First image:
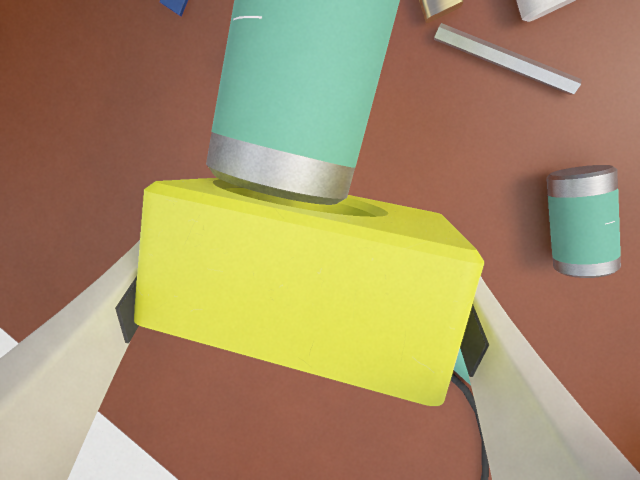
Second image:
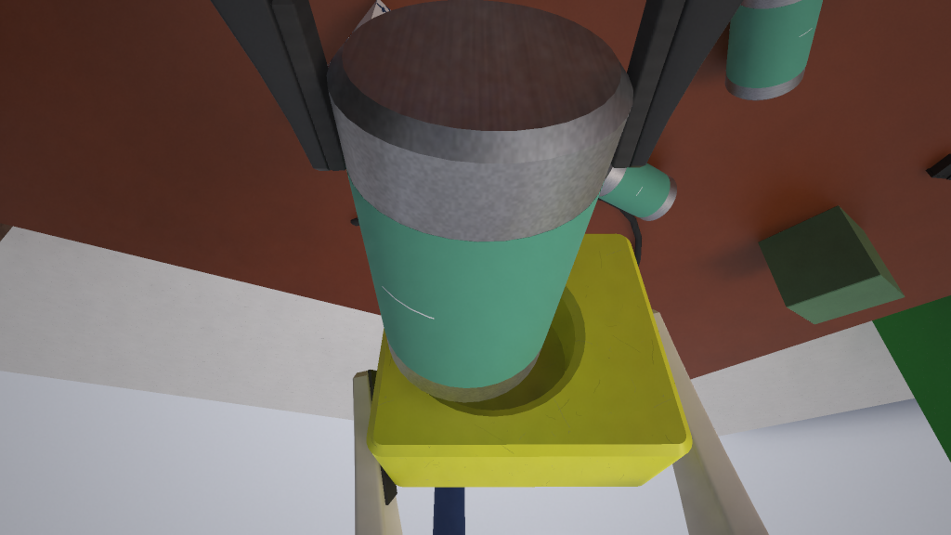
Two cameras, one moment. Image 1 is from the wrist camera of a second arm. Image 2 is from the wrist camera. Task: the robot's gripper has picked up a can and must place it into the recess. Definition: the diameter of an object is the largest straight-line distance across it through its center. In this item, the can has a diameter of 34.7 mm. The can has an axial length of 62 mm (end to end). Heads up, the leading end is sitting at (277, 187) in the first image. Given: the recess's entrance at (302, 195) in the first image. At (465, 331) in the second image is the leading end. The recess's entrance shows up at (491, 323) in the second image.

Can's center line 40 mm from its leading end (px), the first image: (315, 11)
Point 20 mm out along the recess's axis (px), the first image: (316, 113)
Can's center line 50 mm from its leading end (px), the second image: (477, 144)
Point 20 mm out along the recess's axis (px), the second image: (492, 270)
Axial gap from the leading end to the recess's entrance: 0.0011 m
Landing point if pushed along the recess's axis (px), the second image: (465, 333)
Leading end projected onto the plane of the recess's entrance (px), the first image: (276, 191)
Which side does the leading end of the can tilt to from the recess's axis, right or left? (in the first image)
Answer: Left
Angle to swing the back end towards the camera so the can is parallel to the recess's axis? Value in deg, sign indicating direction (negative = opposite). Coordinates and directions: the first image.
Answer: -1.1
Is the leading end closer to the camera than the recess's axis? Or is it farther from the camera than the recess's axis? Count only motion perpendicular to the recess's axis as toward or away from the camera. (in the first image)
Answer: Closer
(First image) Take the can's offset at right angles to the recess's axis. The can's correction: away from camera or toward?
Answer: Away from the camera.
